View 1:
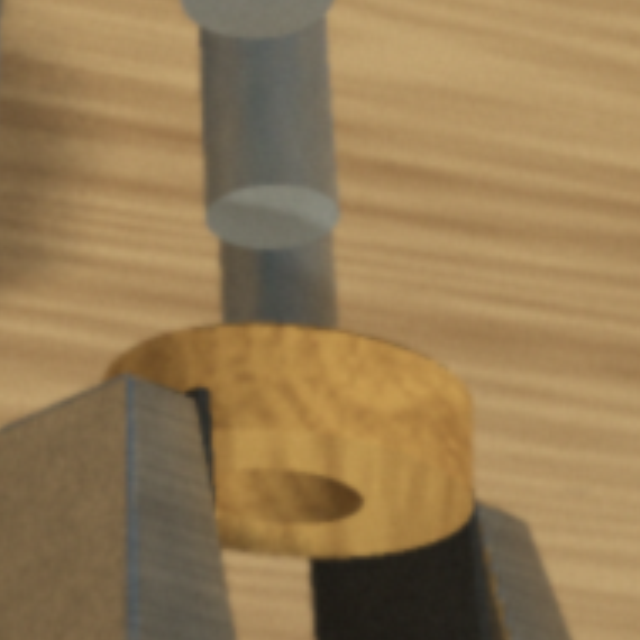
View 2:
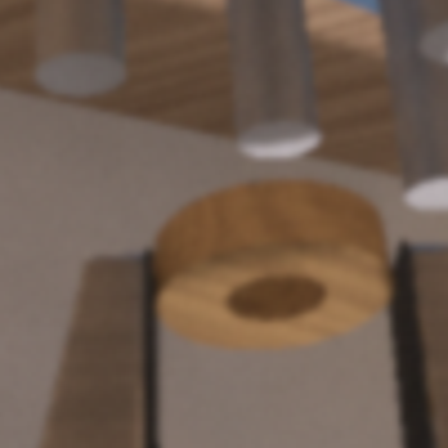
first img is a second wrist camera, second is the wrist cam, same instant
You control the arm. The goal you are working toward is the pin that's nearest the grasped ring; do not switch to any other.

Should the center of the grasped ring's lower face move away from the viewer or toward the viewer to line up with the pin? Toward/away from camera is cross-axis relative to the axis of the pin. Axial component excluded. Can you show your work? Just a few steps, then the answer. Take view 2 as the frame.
View 2: leading end at [268, 236], pin at [278, 140]
View 1: leading end at [287, 392], pin at [272, 217]
Let g be the gap along the axis, d the offset away from view 2's camera, and s the offset to the right in view 2
s ≈ -1.5 mm
In view 2 it looks 7.1 mm out along the axis: 0.91 g + 0.42 d = 7.1
In view 1 it looks 8.2 mm out along the axis: 0.88 g - 0.34 d - 0.33 s = 8.2
Solving: g = 8.3 mm, d = -1.1 mm
=> away
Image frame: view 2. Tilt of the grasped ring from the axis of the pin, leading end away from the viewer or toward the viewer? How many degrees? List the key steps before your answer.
If it were straight, the grasped ring would be seen about 69° from end-on
It's seen about 62° from end-on
Its rear end leans 69 - 62 = 7° toward the viewer, so its leading end points away from the viewer
=> away, 7°
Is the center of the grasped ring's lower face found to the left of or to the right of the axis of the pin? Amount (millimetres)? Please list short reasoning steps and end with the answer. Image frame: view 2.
Leading end at [268, 236], pin at [278, 140]
Gap along the axis ≈ 8.3 mm
Pushed straight on, it lands at [259, 135]
Its miss has a component of 18.8 px to the left
Scale that way ≈ 12.74 px/mm
Offset = 18.8 / 12.74 = 1.5 mm
=> left, 1.5 mm
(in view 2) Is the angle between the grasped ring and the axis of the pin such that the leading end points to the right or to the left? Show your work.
Leading end at [268, 236]
10 mm back along its center line: [284, 363]
If it were straight, that would be at [280, 369]
The difference has a component of 5.0 px to the right
At about 14.04 px/mm, that's 5.0 / 14.04 = 0.4 mm
Its rear end leans asin(0.4 / 10) = 2° that way, so its leading end points to the left
=> left
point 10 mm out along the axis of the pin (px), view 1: [282, 411]
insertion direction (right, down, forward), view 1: [-0.01, -0.80, 0.60]
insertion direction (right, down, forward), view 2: [-0.06, -0.82, 0.57]
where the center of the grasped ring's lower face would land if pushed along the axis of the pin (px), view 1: [279, 235]
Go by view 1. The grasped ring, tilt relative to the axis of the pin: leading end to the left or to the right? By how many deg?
right, 6°
